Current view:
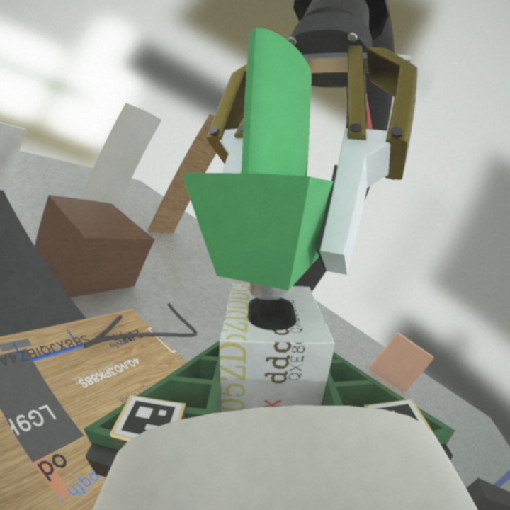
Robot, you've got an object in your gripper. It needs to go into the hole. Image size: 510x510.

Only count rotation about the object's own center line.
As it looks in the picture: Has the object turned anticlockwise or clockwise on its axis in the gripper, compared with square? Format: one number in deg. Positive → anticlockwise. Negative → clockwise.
1.9

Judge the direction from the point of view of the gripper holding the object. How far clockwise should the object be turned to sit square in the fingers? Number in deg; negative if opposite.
1.9

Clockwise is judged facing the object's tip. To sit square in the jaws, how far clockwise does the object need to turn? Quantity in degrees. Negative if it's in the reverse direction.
-1.9
